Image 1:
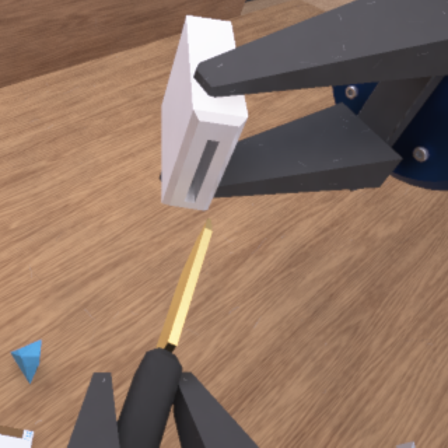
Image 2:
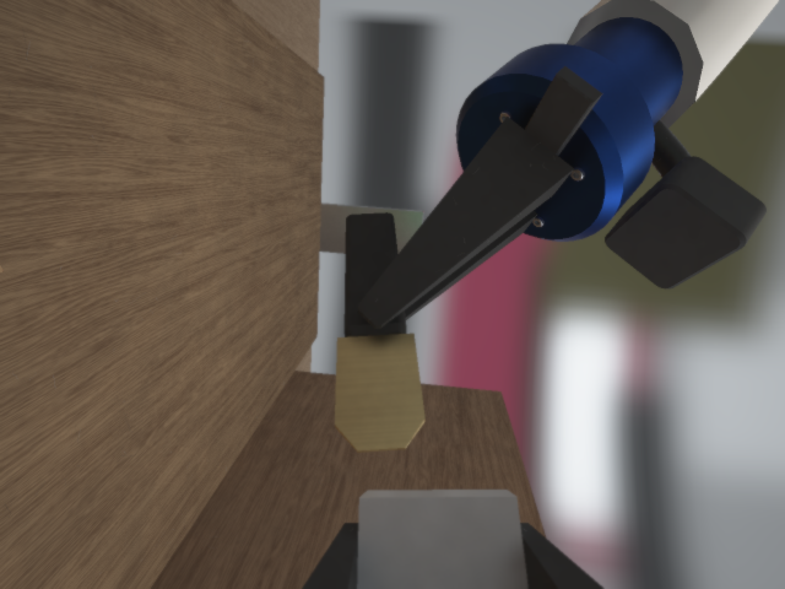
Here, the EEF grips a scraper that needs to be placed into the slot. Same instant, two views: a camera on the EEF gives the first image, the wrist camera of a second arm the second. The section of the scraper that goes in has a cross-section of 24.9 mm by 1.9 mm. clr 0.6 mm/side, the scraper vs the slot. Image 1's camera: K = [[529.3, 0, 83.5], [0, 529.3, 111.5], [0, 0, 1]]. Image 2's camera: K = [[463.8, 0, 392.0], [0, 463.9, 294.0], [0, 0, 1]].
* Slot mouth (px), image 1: (200, 173)
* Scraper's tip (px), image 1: (203, 230)
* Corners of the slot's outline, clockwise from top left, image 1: (207, 139), (219, 141), (194, 203), (184, 201)
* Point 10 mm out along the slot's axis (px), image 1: (202, 202)
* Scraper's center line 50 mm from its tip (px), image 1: (144, 412)
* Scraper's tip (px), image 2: (381, 450)
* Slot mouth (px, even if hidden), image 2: (428, 491)
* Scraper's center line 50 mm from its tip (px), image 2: (374, 313)
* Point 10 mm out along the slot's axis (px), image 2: (427, 451)
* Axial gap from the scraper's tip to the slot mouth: 0.010 m
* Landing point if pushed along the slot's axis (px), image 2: (381, 490)
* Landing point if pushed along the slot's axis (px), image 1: (201, 202)
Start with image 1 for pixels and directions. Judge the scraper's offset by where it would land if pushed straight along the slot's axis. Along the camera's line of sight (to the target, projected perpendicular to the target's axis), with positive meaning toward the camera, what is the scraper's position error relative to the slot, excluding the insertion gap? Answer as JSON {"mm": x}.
{"mm": -13}
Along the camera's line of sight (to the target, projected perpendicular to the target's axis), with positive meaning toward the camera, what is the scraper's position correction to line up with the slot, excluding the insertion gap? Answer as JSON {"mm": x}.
{"mm": 13}
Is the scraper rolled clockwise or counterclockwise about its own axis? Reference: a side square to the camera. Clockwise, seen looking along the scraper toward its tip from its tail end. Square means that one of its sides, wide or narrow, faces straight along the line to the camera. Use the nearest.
Clockwise
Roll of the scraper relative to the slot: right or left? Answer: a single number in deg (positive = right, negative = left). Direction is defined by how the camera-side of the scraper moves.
1
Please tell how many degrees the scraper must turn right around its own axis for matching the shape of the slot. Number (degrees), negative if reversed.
-1
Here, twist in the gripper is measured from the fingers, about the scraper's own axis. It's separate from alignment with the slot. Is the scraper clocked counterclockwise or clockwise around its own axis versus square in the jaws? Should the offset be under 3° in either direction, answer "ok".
Clockwise
